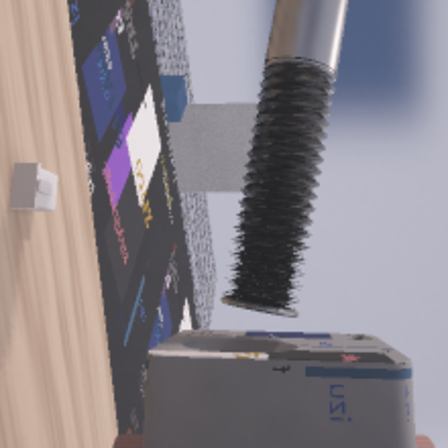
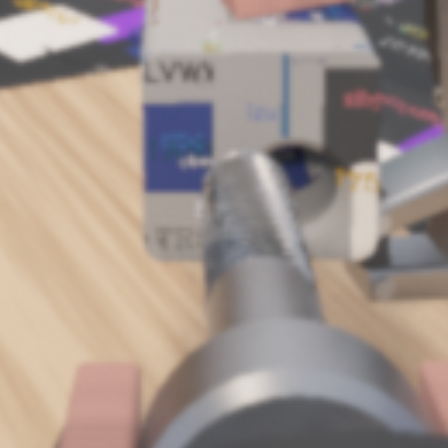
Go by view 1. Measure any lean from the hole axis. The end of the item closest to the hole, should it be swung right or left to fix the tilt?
It should be swung right.
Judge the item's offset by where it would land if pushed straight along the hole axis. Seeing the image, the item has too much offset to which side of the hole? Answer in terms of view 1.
The right
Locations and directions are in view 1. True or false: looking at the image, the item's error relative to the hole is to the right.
True
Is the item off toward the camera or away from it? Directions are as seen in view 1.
away
